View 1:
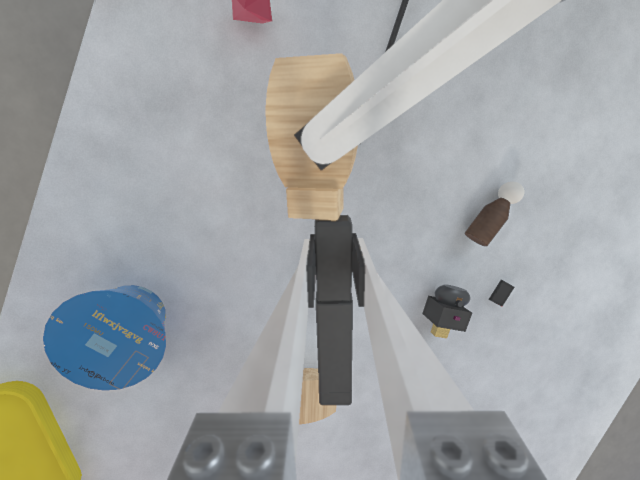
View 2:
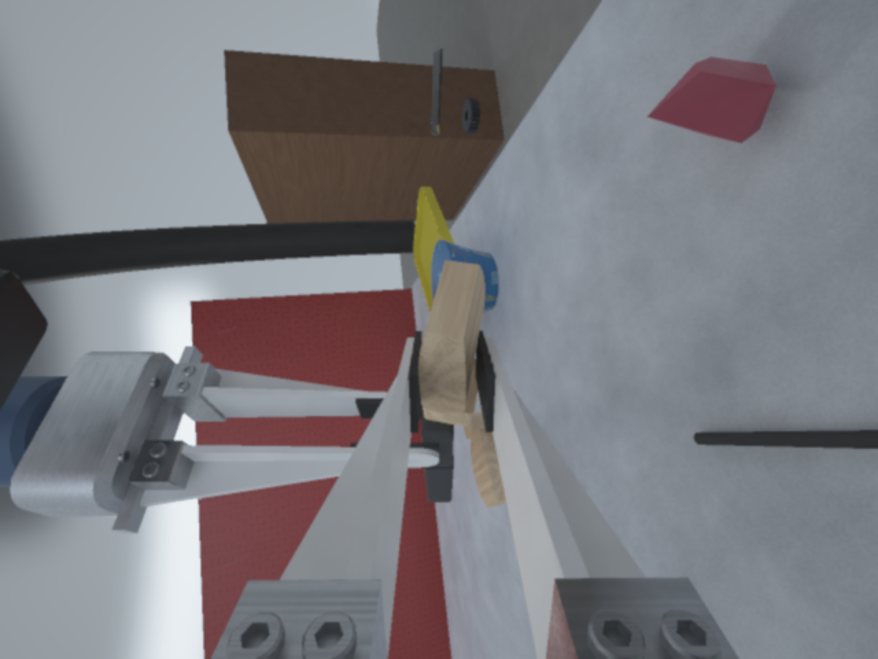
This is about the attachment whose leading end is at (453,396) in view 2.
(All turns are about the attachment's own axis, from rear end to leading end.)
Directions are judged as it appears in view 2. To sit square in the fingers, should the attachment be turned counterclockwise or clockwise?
Counterclockwise
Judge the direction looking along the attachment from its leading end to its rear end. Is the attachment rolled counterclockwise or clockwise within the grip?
Counterclockwise
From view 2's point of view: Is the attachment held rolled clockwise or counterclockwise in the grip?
Clockwise
